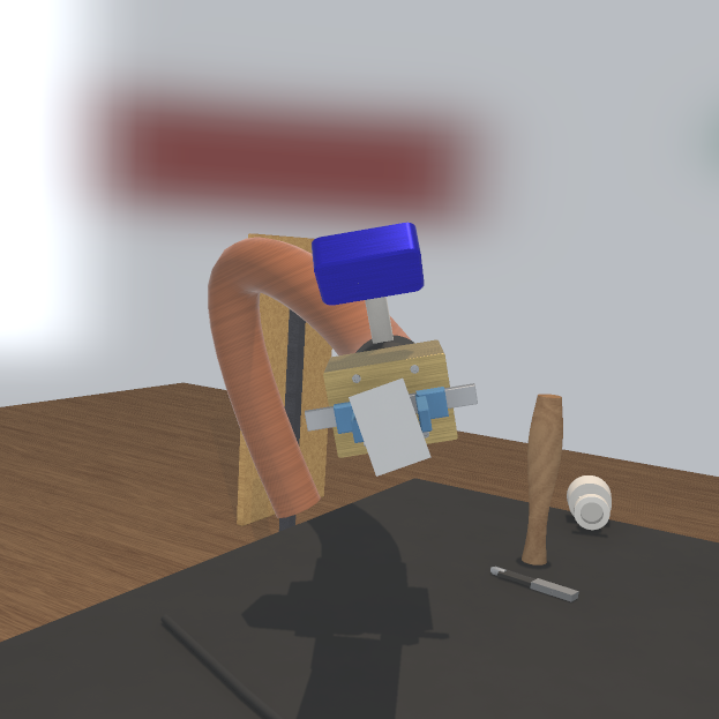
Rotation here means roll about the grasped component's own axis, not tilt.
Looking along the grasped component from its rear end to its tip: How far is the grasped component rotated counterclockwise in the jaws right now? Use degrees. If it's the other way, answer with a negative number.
-10
